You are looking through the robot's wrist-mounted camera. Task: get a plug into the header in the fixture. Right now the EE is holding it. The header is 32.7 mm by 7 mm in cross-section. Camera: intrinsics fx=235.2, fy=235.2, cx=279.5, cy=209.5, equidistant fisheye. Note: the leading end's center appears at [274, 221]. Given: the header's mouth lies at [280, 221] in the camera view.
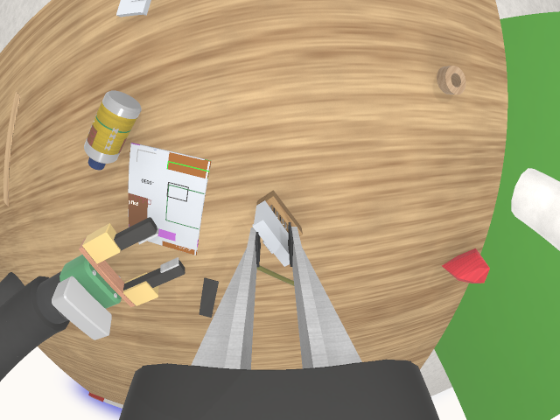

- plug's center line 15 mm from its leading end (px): [274, 232]
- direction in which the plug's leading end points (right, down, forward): [-0.03, -0.43, 0.90]
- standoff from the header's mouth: 25.3 mm
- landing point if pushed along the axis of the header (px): [273, 205]
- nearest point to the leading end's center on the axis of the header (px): [281, 238]
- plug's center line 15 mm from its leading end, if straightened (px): [274, 232]
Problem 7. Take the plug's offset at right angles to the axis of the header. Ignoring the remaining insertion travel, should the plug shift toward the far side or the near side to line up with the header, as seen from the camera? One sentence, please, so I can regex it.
It should shift toward the far side.
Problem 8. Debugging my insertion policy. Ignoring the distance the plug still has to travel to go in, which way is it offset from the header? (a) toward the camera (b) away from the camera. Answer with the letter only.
a
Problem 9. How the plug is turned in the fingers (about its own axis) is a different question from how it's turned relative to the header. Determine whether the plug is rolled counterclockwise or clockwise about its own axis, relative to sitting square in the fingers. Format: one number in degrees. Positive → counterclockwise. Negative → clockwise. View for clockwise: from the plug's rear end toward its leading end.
32
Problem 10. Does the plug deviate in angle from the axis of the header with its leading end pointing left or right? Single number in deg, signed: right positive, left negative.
0
